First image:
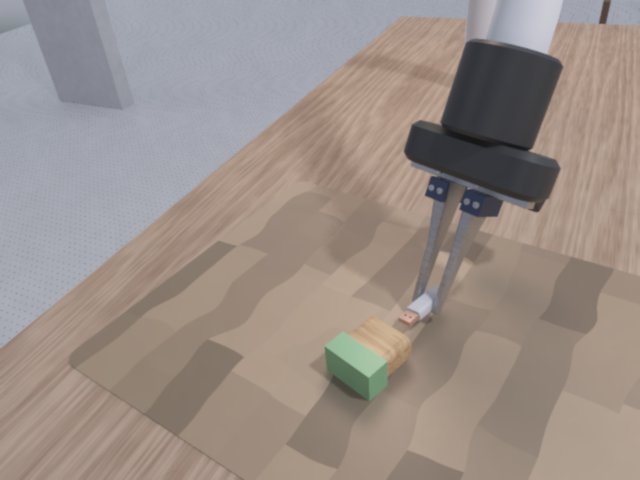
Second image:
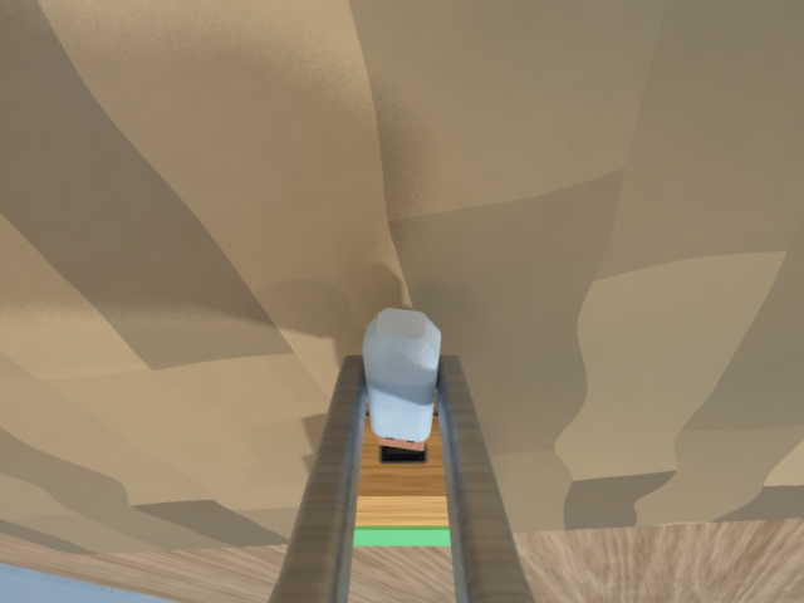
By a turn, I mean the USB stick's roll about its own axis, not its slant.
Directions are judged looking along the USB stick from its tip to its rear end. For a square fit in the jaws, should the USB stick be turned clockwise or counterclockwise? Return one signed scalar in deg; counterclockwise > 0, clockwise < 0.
-9
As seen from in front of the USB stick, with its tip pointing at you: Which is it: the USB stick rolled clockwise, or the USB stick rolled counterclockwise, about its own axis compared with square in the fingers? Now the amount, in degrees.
9° counterclockwise
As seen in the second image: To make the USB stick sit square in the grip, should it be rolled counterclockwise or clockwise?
counterclockwise
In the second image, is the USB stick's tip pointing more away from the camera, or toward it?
away
